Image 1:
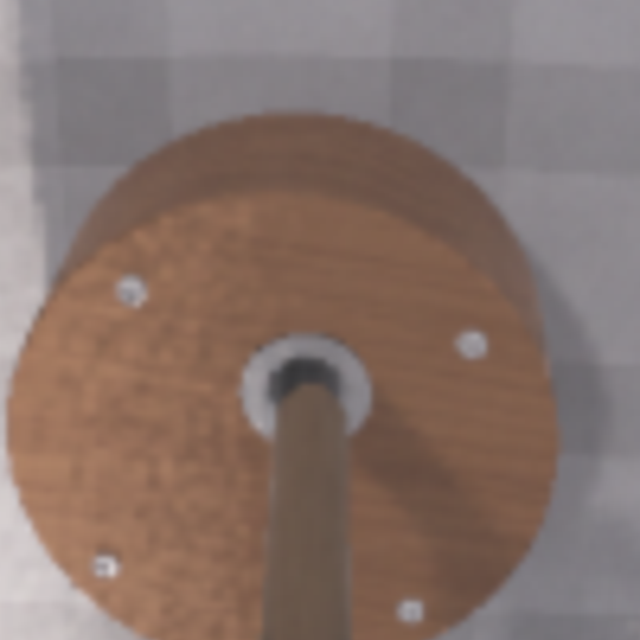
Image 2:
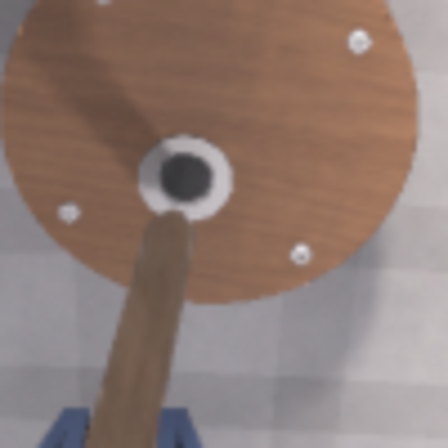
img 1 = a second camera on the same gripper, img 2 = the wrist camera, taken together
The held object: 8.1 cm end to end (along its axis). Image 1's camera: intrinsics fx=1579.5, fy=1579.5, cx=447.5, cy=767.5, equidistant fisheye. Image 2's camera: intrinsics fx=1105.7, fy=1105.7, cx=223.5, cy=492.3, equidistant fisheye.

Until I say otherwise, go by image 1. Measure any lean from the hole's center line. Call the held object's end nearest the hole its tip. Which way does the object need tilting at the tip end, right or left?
Right
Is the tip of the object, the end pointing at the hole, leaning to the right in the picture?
No
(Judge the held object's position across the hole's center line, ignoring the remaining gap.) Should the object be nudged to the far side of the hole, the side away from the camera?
Yes
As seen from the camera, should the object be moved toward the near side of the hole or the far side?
far
